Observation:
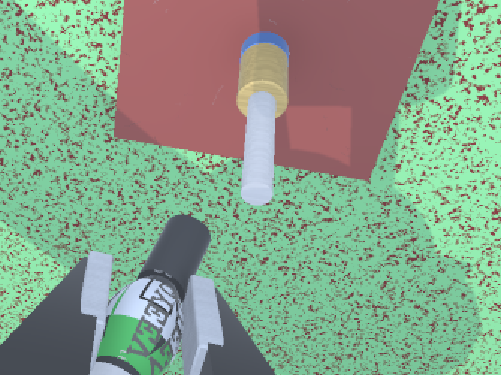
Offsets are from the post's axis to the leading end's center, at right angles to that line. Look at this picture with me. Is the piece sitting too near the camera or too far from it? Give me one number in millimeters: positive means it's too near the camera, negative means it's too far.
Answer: -13 mm

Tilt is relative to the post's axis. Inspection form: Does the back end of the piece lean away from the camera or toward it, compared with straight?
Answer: The back end leans 3° toward the camera.

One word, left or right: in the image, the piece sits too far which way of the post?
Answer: left

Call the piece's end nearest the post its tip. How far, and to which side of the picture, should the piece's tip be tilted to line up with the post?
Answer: 13° to the left

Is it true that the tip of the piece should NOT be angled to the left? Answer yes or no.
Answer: no

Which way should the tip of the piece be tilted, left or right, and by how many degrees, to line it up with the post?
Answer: Left, 13 degrees
